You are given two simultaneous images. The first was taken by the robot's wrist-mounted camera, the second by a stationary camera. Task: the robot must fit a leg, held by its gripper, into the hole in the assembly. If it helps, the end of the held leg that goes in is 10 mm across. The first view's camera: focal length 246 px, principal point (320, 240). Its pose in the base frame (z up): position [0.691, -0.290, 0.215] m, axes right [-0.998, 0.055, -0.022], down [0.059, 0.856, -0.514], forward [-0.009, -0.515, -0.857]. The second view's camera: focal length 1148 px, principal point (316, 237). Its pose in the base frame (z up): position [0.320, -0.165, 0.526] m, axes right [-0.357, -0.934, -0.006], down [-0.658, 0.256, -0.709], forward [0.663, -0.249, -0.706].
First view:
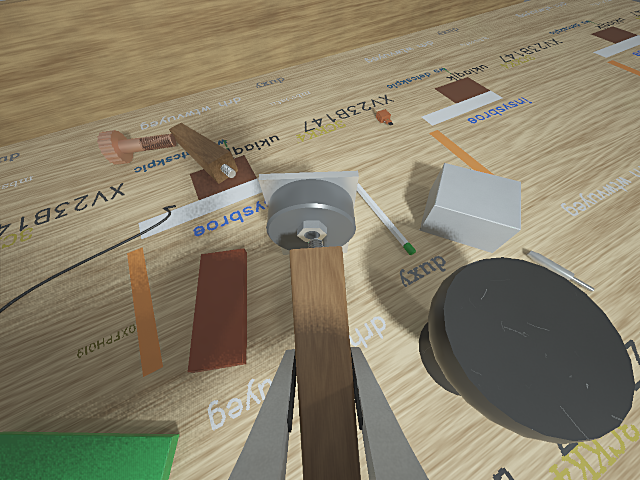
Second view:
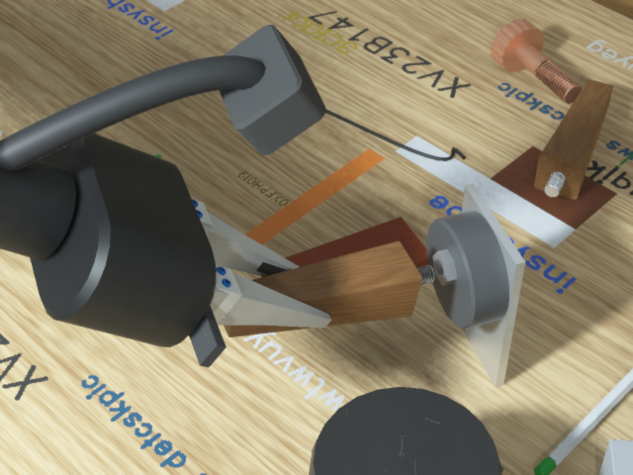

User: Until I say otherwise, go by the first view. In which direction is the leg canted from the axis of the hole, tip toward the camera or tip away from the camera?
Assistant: away

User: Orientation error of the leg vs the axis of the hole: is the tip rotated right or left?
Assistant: left

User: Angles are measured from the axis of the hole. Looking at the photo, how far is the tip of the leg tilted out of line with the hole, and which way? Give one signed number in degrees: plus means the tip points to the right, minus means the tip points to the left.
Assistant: -2.3°
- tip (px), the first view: (315, 243)
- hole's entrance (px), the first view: (312, 235)
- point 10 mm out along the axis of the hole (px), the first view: (312, 248)
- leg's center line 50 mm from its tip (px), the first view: (320, 318)
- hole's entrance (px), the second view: (439, 268)
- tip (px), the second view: (430, 273)
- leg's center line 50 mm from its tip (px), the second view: (345, 290)
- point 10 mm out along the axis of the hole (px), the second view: (422, 273)
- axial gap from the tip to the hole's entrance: 6.2 mm
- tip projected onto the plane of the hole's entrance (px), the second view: (441, 271)
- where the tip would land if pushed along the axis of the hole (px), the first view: (315, 234)

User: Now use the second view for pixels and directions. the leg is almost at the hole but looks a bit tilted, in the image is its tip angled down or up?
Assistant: its tip is angled down.

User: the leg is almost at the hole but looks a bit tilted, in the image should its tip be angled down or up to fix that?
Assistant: its tip should be angled up.
